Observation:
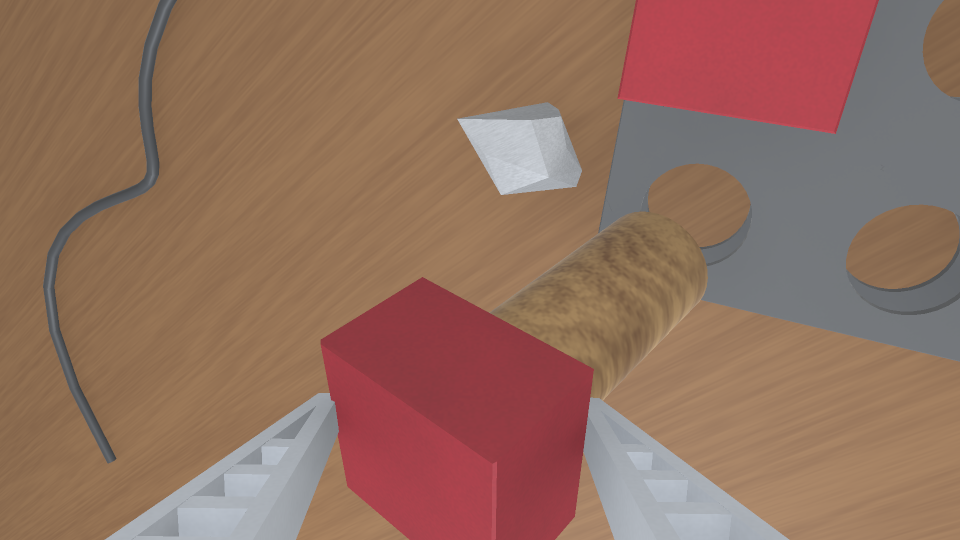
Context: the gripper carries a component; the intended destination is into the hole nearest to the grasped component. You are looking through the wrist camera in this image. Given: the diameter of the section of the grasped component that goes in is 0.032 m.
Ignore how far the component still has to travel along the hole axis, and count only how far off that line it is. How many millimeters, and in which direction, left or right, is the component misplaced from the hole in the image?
7.5 mm, left
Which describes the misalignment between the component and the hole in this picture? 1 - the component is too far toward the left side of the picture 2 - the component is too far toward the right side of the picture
1
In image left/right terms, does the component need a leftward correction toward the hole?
No
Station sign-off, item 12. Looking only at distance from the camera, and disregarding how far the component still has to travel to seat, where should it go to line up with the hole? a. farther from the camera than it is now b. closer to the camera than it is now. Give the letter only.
b
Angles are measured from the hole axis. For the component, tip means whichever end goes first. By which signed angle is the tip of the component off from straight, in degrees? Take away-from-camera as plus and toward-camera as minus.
-15°
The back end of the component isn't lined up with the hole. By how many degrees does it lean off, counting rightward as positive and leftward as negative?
-19°
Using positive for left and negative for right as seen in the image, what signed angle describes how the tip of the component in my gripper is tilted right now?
-19°
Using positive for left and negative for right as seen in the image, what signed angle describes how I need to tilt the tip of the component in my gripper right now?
19°
